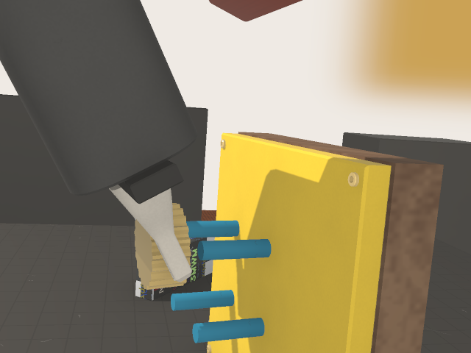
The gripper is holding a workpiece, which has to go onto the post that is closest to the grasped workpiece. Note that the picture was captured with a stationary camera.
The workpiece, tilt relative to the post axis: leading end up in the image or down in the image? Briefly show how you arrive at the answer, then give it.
Leading end at [178, 243]
10 mm back along its center line: [154, 246]
If it were straight, that would be at [154, 244]
The difference has a component of 1.3 px down in the image
At about 2.54 px/mm, that's 1.3 / 2.54 = 0.5 mm
Its back end leans asin(0.5 / 10) = 3° that way, so its leading end points up in the image
Answer: up
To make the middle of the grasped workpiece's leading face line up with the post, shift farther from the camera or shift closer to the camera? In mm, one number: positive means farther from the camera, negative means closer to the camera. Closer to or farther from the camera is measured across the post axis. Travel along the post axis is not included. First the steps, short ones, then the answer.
Leading end at [178, 243], post at [200, 250]
Gap along the axis ≈ 10.6 mm
Pushed straight on, it lands at [203, 243]
Its miss has a component of 3.2 px closer to the camera
Scale that way ≈ 0.77 px/mm
Offset = 3.2 / 0.77 = 4.2 mm
Answer: +4.2
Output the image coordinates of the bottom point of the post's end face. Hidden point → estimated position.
[200, 260]
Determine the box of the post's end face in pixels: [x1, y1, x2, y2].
[197, 241, 203, 260]
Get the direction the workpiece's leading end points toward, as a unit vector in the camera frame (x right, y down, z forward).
[0.93, -0.04, 0.37]
